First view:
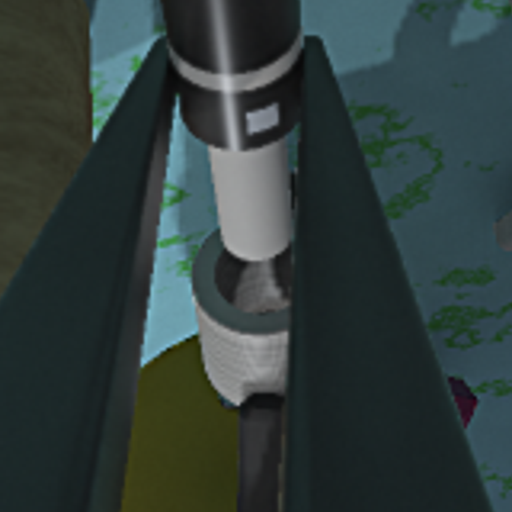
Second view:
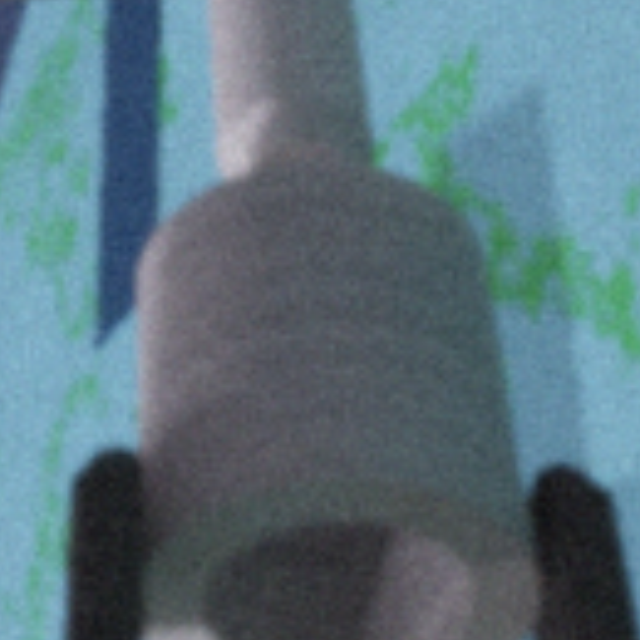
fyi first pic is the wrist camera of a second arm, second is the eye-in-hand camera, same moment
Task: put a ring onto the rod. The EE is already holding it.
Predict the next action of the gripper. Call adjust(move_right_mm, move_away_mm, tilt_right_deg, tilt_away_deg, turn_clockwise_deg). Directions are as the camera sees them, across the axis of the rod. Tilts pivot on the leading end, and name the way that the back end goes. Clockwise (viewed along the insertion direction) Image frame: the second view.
adjust(-0.1, 0.0, 1, 0, 0)
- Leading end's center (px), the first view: (262, 271)
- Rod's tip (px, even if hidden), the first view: (258, 237)
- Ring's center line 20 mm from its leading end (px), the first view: (268, 345)
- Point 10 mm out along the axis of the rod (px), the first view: (262, 277)
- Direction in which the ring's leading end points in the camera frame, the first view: [0.01, -0.67, -0.74]
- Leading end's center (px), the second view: (311, 282)
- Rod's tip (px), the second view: (298, 176)
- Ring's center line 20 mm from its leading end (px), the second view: (335, 582)
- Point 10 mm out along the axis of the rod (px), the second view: (311, 300)
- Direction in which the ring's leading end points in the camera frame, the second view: [0.01, -0.61, 0.79]
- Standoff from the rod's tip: 8.6 mm
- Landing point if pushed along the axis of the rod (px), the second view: (301, 176)
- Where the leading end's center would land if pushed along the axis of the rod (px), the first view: (258, 236)
